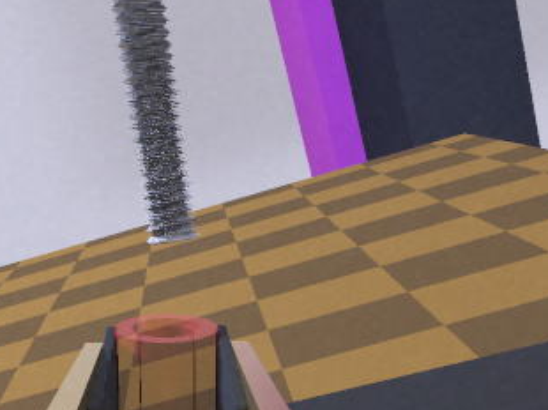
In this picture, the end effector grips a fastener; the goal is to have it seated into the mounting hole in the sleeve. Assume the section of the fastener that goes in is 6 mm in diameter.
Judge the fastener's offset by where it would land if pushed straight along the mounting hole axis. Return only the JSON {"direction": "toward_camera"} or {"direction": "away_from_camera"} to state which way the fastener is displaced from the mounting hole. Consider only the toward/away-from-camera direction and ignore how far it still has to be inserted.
{"direction": "toward_camera"}
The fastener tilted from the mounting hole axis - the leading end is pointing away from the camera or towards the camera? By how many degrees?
7° towards
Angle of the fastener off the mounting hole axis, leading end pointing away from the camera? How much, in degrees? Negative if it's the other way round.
-7
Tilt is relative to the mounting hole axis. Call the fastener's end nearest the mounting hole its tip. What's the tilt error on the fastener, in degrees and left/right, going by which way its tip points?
8° right
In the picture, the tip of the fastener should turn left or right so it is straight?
left
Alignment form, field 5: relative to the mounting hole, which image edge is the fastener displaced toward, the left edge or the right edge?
Right edge
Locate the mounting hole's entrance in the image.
(166, 327)
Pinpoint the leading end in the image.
(173, 240)
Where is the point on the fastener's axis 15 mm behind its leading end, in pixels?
(153, 103)
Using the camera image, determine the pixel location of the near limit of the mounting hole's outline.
(166, 335)
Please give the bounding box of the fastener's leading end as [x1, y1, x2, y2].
[148, 236, 198, 245]
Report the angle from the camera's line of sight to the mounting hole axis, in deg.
74
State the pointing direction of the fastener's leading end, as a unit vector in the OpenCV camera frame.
[0.15, 0.96, 0.23]
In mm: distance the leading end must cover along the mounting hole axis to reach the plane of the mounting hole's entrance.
12.9 mm
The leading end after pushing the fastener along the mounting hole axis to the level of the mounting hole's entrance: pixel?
(174, 349)
